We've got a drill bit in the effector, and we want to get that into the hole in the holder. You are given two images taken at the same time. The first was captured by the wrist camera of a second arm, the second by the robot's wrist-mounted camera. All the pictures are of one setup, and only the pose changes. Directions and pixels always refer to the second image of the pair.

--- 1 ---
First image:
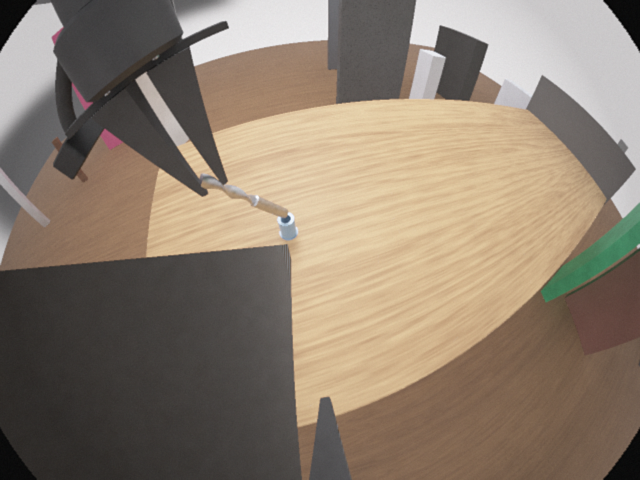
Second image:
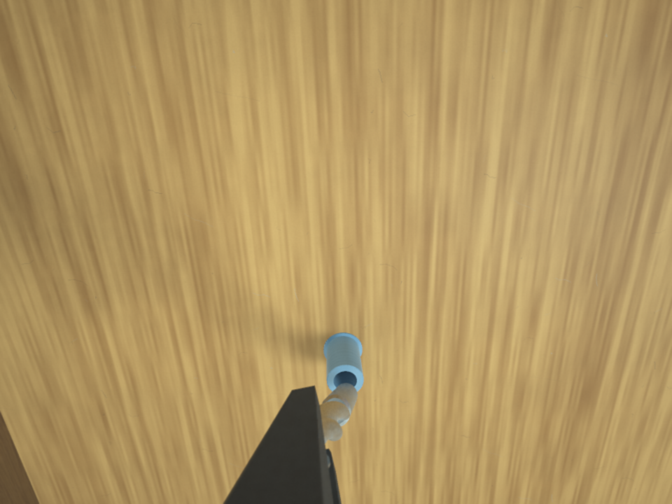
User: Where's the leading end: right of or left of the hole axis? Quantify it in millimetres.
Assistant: 0 mm

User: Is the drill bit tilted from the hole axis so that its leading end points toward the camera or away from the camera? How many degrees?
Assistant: Away, 34 degrees

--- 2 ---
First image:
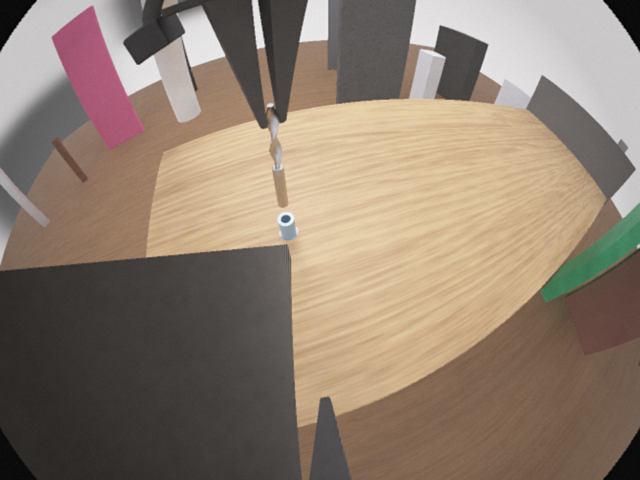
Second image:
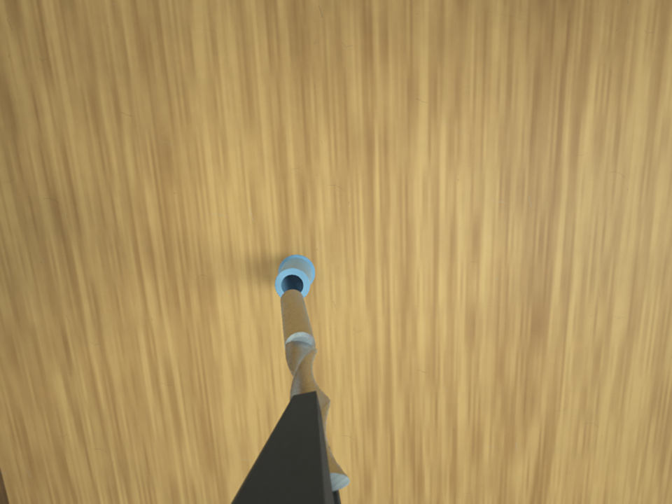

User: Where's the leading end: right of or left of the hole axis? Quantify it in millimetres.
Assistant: Right, 2 mm

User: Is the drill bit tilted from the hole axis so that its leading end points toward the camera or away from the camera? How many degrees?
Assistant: 0 degrees

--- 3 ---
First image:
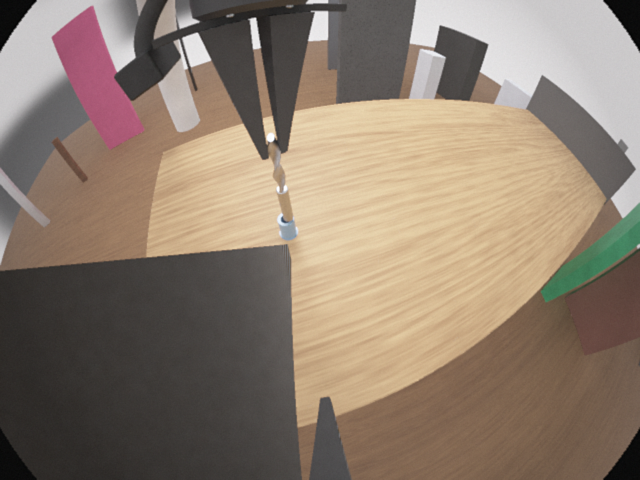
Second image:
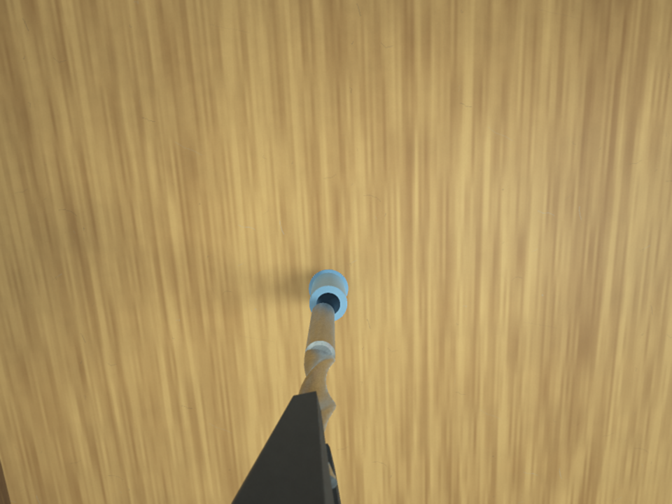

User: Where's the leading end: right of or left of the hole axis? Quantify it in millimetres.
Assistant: Left, 3 mm

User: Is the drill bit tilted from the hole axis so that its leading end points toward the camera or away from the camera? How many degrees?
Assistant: Away, 1 degree
